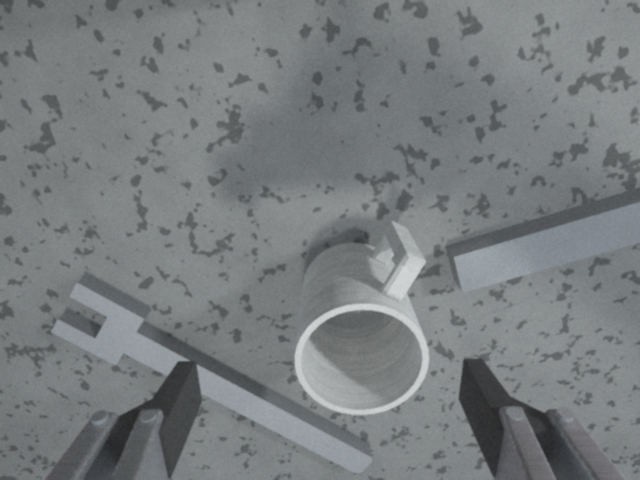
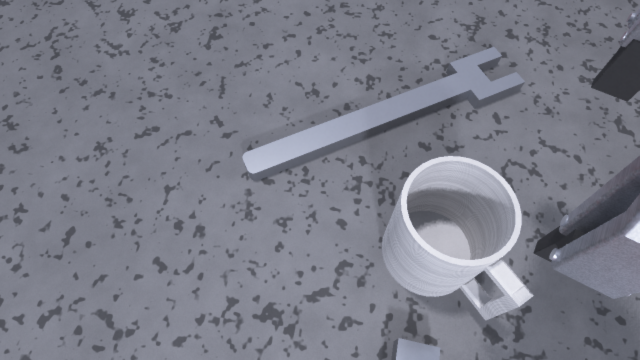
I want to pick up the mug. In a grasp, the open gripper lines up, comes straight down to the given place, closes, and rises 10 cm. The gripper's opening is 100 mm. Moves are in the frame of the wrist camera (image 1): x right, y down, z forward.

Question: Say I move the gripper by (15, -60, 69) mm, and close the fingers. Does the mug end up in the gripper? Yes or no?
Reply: No

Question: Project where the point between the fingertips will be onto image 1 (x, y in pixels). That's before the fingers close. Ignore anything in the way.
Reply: (353, 228)

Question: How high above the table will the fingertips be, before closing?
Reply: 63 mm
